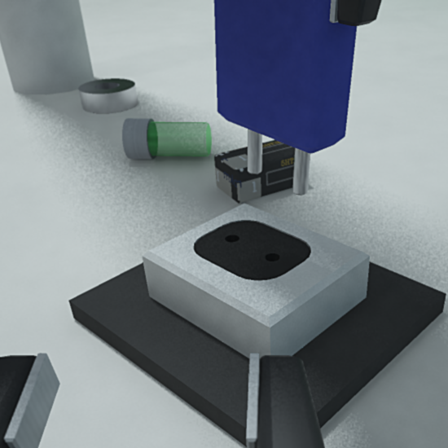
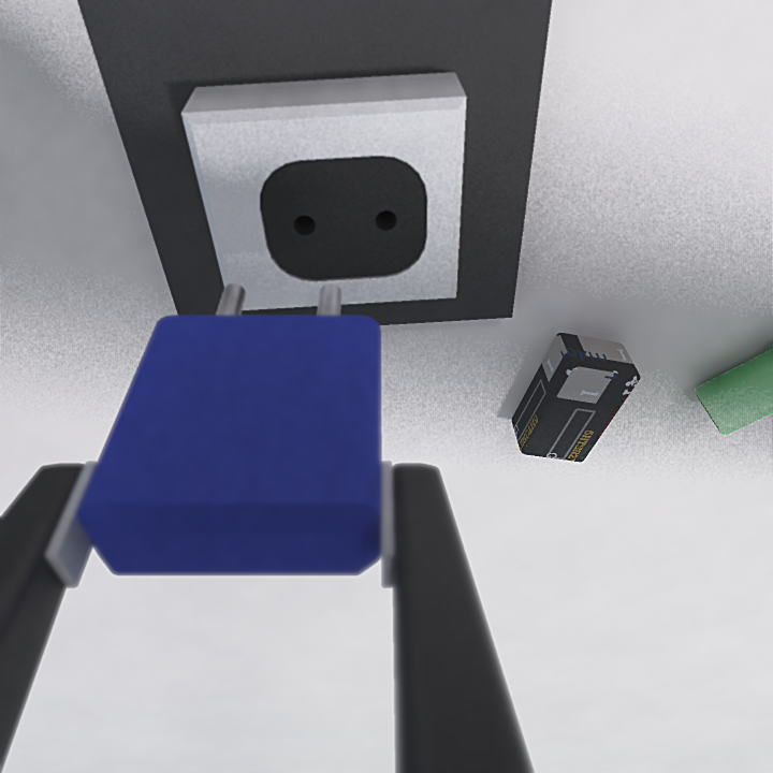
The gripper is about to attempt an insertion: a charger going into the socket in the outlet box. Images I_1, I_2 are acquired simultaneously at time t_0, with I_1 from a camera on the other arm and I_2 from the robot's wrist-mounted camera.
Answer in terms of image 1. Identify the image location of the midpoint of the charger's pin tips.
x=276, y=181
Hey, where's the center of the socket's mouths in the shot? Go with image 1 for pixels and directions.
x=251, y=247
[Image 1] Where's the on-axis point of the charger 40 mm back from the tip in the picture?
x=281, y=38
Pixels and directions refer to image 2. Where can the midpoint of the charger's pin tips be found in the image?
x=283, y=291
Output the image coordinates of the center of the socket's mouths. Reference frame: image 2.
x=345, y=223
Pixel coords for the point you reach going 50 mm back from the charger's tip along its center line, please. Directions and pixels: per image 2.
x=242, y=497
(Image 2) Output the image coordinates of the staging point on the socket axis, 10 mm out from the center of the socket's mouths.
x=345, y=244
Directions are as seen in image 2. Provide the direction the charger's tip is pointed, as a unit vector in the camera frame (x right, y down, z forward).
[0.00, -0.69, 0.72]
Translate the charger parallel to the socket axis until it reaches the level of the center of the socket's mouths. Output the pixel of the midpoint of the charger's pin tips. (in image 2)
x=291, y=224
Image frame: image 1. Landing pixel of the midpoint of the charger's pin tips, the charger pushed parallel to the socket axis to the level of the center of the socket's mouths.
x=278, y=260
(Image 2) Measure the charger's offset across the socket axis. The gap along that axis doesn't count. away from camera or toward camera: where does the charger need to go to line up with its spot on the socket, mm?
toward camera, 1.6 mm
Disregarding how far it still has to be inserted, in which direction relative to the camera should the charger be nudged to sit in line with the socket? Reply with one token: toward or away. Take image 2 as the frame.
toward
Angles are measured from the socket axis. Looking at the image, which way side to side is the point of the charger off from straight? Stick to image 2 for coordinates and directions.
Right
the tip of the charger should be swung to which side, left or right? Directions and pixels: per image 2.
left
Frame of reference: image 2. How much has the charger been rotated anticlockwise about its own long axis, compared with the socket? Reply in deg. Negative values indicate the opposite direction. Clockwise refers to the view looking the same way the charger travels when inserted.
-2
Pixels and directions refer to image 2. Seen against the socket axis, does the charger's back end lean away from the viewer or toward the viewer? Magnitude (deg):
away, 2°
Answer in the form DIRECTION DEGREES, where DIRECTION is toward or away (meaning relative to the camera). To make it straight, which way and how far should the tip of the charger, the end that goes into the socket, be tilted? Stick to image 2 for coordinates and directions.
away 2
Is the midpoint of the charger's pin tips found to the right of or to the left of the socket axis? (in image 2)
left
